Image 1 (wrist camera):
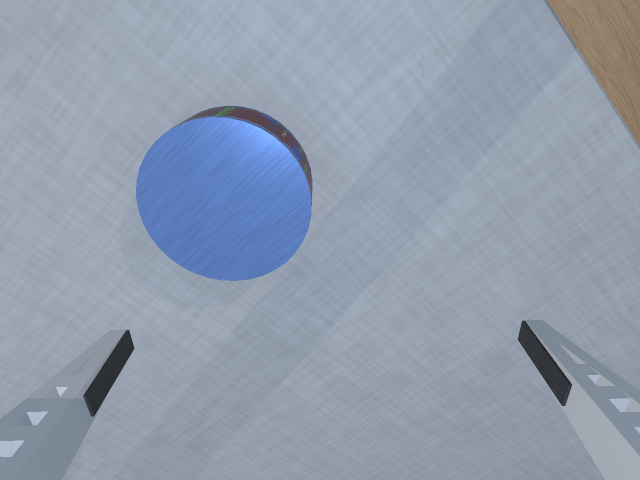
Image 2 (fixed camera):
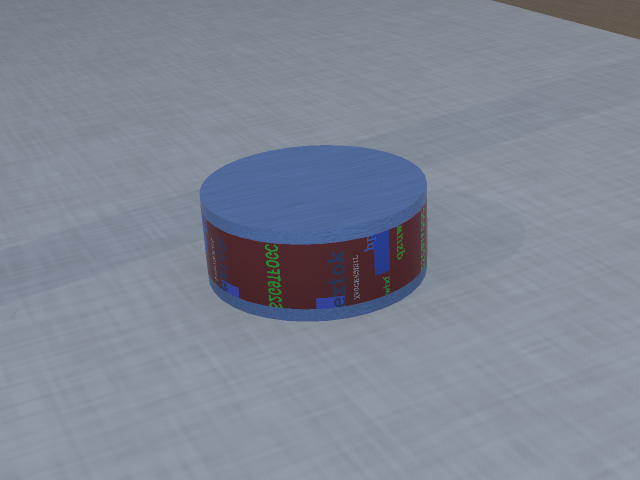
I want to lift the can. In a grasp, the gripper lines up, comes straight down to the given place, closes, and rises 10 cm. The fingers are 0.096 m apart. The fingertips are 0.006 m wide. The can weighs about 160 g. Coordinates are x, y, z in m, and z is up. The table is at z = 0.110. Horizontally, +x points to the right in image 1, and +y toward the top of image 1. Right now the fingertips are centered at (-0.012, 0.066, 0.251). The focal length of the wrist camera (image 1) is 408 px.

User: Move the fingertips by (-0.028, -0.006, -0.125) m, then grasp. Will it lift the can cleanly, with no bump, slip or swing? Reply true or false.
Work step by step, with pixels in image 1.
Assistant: Open fingertips: (177, 192) and (358, 187)
Their height above the table: 0.016 m
Way in: a finger hits the can at (164, 211).
Answer: false
